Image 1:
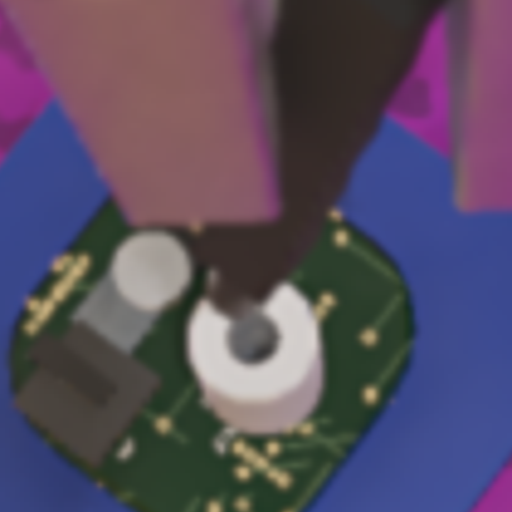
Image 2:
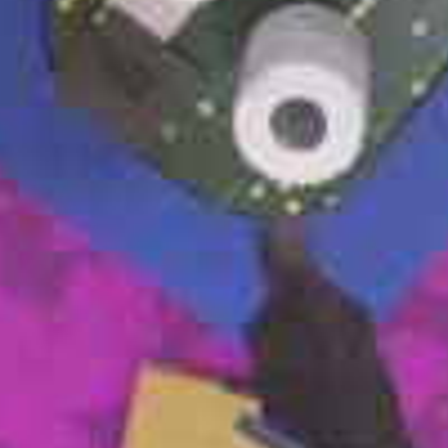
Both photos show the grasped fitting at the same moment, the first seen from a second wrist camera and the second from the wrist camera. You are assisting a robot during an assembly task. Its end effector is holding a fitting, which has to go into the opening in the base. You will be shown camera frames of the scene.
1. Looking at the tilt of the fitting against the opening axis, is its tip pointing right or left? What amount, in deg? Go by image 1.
10 degrees left
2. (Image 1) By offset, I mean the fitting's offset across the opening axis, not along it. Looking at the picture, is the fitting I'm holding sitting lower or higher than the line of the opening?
lower
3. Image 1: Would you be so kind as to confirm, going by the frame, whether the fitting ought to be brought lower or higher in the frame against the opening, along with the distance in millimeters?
Higher, 1.4 mm
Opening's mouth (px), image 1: (252, 338)
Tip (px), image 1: (232, 293)
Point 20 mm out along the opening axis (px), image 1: (237, 283)
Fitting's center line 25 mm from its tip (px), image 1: (271, 209)
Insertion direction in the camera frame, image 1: [-0.01, 0.19, 0.98]
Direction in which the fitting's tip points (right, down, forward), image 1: [-0.19, 0.19, 0.96]
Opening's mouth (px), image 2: (298, 125)
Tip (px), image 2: (280, 240)
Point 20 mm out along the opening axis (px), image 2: (285, 213)
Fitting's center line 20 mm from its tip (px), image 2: (313, 347)
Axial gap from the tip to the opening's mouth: 22.4 mm
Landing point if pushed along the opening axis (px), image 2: (295, 139)
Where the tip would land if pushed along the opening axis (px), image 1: (250, 353)
